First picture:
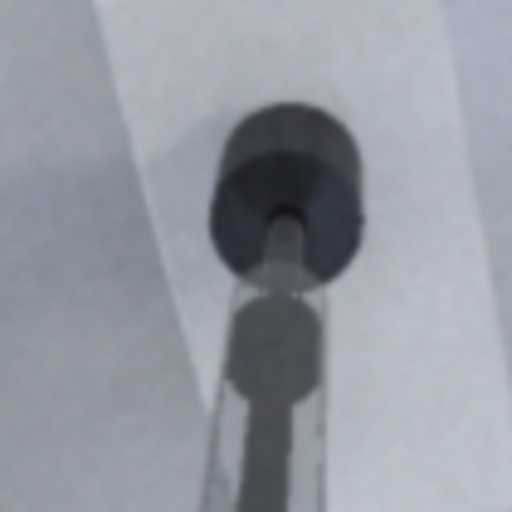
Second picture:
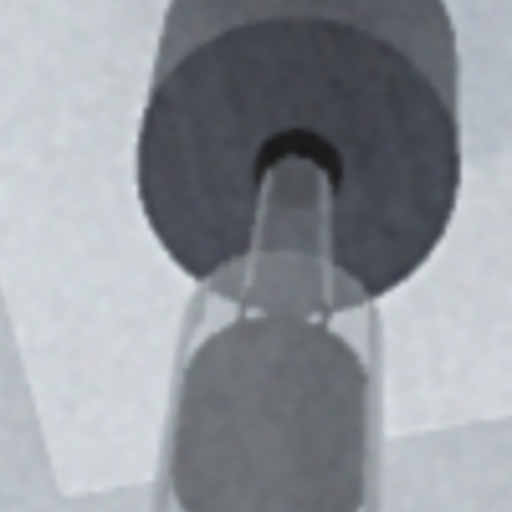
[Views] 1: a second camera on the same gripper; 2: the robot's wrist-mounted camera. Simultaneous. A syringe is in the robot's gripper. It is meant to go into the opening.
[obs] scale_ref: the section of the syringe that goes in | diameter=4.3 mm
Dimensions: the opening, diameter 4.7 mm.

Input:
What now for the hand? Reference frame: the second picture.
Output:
It's lined up and straight, so slide it straight in.
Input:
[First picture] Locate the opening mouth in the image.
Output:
(286, 224)
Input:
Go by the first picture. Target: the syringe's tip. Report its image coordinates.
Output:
(286, 231)
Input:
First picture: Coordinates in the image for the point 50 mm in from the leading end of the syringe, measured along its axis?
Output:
(263, 495)
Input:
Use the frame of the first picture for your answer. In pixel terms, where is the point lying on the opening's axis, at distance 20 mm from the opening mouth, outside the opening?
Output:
(279, 307)
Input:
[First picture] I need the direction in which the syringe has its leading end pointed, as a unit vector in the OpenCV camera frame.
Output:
[-0.01, -0.40, 0.91]
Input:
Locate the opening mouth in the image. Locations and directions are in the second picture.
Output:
(298, 170)
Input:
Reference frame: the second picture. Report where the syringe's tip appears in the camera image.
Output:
(295, 187)
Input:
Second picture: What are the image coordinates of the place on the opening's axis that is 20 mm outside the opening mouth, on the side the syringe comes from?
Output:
(282, 341)
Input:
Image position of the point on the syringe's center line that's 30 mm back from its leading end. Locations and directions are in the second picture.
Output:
(270, 470)
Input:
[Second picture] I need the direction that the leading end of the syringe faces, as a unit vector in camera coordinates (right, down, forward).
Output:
[-0.01, -0.40, 0.91]
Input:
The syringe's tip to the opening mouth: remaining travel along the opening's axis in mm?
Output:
2.1 mm
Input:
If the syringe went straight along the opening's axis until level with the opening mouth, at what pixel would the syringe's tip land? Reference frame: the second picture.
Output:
(297, 171)
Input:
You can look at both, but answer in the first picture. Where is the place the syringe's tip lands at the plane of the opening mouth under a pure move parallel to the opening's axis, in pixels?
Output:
(286, 223)
